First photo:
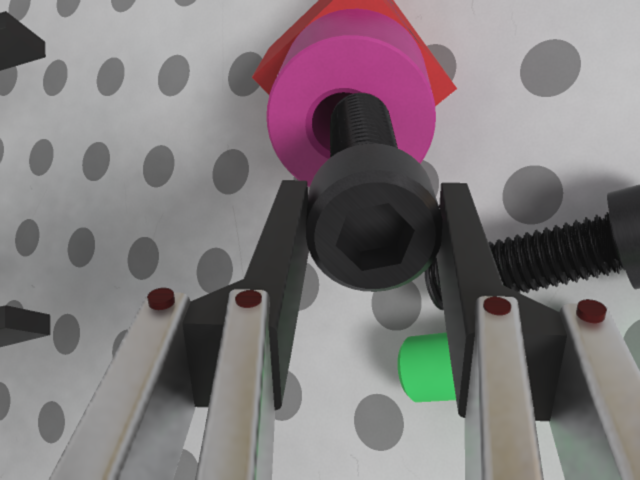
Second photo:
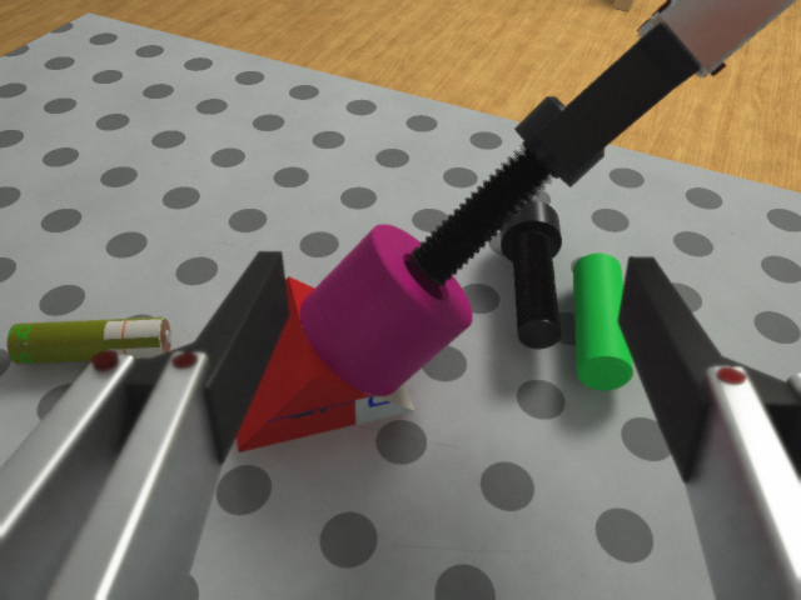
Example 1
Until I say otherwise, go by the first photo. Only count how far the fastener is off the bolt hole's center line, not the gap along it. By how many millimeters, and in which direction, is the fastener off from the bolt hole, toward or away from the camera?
2.4 mm toward the camera
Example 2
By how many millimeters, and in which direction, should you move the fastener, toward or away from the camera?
2.4 mm away from the camera
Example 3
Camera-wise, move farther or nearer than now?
Farther
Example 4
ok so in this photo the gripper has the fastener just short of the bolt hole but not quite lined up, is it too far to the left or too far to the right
too far to the right
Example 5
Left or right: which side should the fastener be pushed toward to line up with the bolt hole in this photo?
left
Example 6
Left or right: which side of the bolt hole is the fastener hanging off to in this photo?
right
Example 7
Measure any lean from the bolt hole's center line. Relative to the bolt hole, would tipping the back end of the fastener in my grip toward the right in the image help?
No
